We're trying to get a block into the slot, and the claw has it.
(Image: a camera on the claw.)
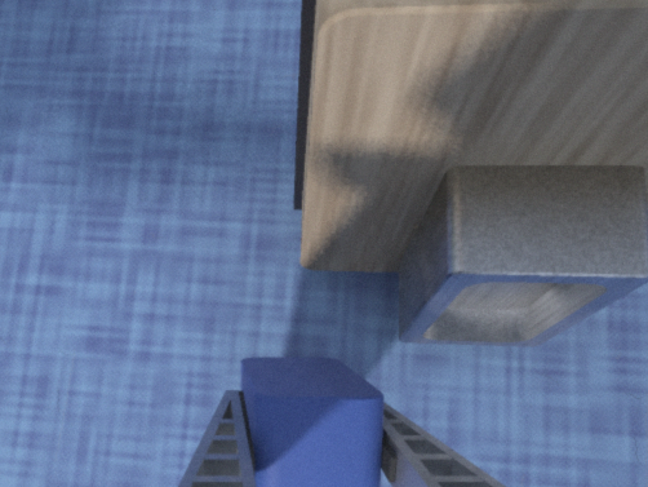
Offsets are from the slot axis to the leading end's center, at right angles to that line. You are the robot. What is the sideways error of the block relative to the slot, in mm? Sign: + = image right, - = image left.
-42.1 mm
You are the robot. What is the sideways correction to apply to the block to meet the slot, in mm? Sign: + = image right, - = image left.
+42.1 mm
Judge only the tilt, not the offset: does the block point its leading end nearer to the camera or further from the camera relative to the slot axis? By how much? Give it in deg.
Nearer, 20 deg
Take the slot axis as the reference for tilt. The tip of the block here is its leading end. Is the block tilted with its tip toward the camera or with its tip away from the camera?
It's tilted 20° with its tip toward the camera.
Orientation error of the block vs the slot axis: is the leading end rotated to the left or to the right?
Right
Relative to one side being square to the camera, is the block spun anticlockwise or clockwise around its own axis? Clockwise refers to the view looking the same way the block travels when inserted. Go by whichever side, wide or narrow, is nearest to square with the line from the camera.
Clockwise
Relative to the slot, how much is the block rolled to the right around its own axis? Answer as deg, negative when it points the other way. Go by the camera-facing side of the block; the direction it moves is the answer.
+8
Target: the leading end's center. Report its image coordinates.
(303, 373)
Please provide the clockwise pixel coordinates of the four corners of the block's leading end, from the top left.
(241, 357), (335, 357), (387, 396), (258, 396)
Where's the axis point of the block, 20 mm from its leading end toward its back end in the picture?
(300, 460)
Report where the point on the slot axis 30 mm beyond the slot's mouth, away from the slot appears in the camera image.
(505, 453)
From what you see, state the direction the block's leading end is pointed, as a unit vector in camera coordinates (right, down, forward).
[0.00, -0.99, -0.15]
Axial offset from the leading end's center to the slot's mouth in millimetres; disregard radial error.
14.9 mm
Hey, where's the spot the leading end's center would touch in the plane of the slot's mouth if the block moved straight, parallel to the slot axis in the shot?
(305, 309)
